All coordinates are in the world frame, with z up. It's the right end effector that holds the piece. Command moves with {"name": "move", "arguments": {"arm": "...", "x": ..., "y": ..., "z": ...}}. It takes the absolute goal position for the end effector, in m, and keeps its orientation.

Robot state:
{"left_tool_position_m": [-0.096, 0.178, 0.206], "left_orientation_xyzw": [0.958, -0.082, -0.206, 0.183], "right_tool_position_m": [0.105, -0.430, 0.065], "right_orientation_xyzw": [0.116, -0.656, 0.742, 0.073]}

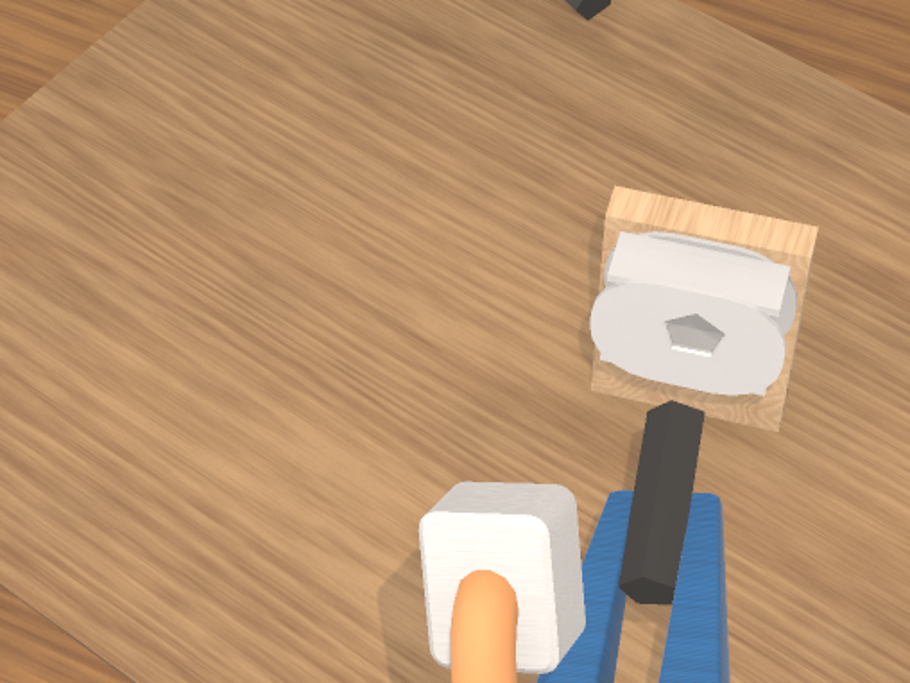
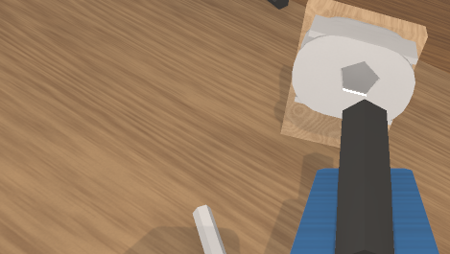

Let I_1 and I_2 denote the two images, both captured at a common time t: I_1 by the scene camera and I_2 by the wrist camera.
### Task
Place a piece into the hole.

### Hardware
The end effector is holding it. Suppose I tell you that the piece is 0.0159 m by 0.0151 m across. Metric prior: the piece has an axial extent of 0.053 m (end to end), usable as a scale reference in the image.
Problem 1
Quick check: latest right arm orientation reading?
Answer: [0.116, -0.656, 0.742, 0.073]

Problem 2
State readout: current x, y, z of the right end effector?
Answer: [0.105, -0.430, 0.065]

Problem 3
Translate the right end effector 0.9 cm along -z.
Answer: {"name": "move", "arguments": {"arm": "right", "x": 0.105, "y": -0.430, "z": 0.056}}
